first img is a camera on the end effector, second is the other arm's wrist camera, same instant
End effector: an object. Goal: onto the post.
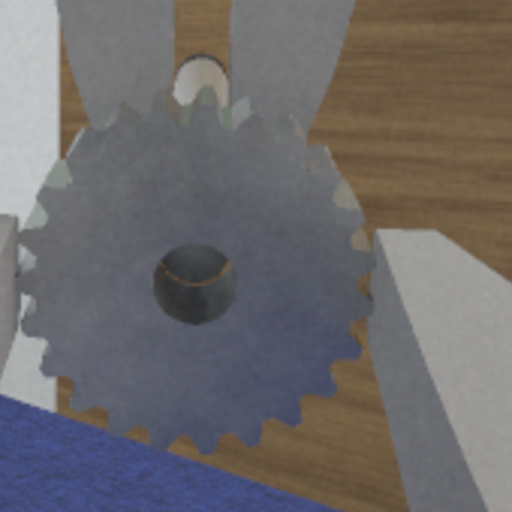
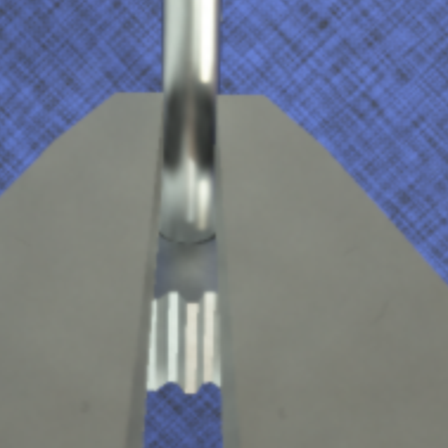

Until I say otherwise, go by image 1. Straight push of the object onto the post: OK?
Yes. It's lined up and straight, so slide it straight on.
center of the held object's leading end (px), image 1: (195, 248)
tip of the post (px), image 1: (194, 248)
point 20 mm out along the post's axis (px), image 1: (192, 301)
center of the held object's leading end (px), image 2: (188, 229)
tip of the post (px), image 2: (187, 228)
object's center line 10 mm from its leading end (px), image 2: (187, 286)
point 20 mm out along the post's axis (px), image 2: (185, 340)
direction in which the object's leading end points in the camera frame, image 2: [0.01, -0.97, -0.23]
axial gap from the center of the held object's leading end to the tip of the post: 0.2 mm
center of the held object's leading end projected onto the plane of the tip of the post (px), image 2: (188, 228)
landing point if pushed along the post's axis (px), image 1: (195, 247)

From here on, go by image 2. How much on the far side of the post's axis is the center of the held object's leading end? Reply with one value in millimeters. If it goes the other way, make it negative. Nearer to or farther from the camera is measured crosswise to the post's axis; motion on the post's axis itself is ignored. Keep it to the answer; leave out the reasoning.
-0.1
